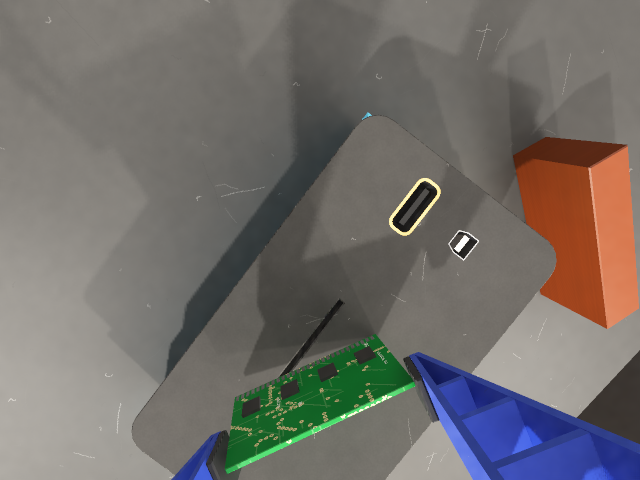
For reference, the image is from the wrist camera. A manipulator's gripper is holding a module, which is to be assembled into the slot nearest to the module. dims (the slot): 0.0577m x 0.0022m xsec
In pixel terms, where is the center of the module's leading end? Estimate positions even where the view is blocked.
[306, 366]
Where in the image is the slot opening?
[295, 360]
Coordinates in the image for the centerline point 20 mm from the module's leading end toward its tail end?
[313, 391]
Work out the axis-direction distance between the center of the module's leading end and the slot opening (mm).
3.3 mm
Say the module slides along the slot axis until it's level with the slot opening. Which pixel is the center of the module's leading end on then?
[307, 363]
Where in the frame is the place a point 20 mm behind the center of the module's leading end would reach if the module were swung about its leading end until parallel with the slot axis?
[304, 389]
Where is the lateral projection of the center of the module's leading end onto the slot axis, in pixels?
[294, 363]
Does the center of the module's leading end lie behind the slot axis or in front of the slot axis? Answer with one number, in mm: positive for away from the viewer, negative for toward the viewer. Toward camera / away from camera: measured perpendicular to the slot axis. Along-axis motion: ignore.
+0.6
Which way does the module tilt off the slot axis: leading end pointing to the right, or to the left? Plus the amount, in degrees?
Left, 8.1°
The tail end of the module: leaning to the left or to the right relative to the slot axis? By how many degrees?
Right, 8.1°
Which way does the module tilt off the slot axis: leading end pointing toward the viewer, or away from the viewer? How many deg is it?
Toward, 1.3°
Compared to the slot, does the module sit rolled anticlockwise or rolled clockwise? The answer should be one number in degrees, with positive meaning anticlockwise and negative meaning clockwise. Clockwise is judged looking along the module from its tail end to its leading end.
-30.1
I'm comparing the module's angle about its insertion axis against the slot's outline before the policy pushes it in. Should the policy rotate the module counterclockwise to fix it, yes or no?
Yes.
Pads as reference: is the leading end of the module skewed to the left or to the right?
Left
